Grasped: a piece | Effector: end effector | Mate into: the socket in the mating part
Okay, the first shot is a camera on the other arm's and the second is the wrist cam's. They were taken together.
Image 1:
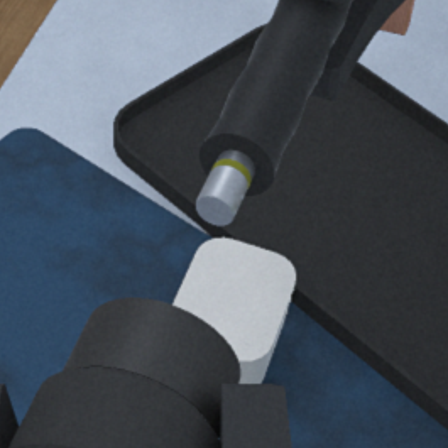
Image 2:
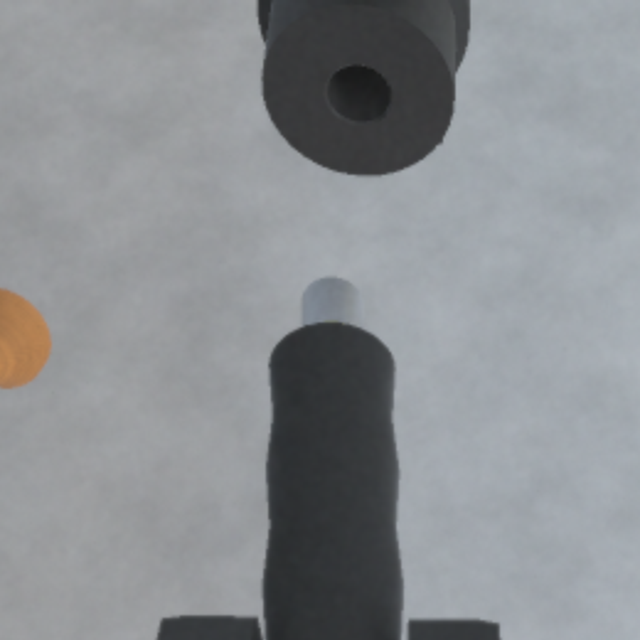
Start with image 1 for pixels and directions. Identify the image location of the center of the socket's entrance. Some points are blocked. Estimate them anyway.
(162, 354)

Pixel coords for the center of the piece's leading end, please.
(214, 211)

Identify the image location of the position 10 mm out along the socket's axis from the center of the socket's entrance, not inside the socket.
(187, 297)

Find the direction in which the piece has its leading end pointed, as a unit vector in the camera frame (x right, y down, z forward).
[-0.35, 0.82, -0.45]

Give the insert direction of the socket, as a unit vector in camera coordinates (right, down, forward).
[-0.30, 0.80, -0.52]

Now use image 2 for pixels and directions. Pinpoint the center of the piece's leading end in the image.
(332, 300)

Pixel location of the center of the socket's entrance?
(358, 96)

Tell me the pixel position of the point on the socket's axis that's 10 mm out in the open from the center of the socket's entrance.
(353, 159)

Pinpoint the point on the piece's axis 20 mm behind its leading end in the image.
(333, 454)

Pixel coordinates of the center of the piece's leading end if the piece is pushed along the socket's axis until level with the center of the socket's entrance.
(347, 110)

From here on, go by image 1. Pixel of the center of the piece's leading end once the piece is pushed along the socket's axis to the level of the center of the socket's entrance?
(150, 357)

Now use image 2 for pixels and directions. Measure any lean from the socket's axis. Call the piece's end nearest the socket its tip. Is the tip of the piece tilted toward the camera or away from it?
away

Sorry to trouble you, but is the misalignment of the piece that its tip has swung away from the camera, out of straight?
Yes

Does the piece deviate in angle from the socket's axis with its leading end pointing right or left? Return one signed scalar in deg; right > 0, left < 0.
-3

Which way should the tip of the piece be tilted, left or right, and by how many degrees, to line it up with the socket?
Right, 3 degrees

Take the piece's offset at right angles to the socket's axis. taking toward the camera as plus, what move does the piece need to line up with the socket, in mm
+1.9 mm

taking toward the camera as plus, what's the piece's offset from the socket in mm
-1.9 mm

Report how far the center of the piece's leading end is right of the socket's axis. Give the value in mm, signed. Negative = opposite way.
-1.1

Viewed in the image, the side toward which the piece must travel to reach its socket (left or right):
Right

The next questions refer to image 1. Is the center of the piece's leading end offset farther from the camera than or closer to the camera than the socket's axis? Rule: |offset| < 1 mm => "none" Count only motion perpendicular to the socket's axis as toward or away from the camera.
Farther
